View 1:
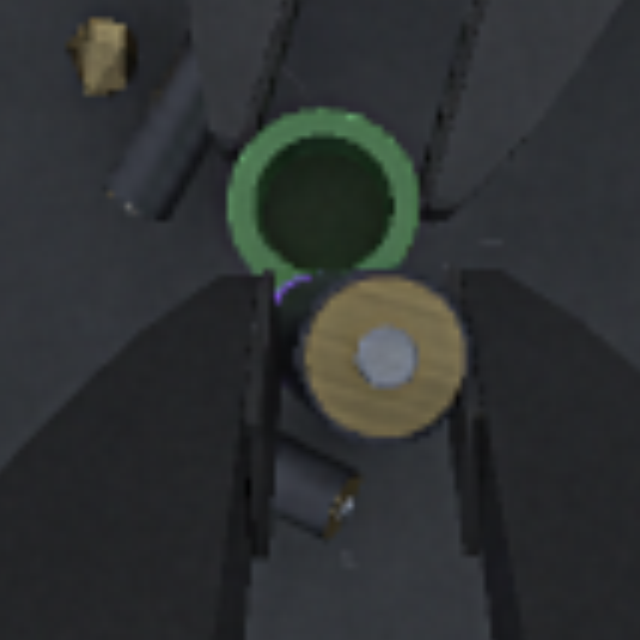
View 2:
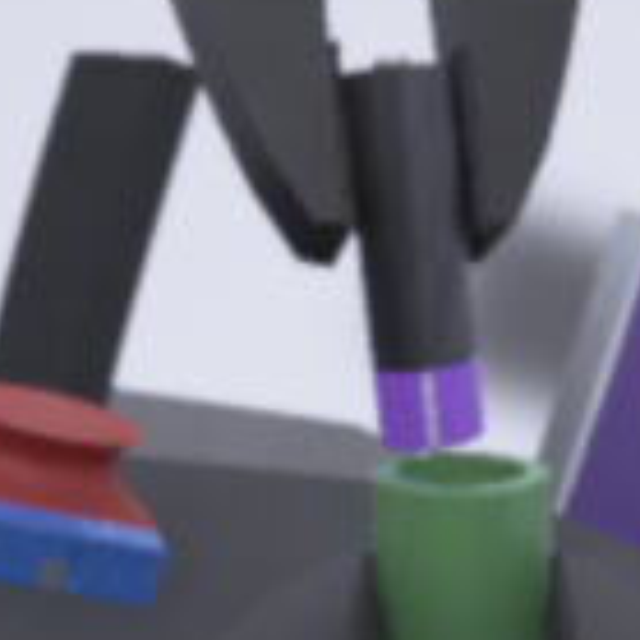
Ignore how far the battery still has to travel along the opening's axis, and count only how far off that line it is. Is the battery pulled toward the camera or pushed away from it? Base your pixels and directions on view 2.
pushed
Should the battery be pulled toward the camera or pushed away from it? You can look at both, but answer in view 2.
pulled
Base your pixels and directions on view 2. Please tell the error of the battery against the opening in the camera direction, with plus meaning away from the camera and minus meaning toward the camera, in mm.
+14.6 mm
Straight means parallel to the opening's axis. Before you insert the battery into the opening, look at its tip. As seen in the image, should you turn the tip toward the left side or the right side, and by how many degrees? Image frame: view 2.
The left side, 6 degrees
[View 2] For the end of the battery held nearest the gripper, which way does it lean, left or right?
left
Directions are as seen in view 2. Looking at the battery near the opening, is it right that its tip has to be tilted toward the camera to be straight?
Yes
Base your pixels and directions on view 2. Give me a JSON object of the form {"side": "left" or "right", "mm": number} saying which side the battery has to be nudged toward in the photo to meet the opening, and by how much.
{"side": "right", "mm": 3.7}
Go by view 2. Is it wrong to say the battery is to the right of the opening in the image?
Yes
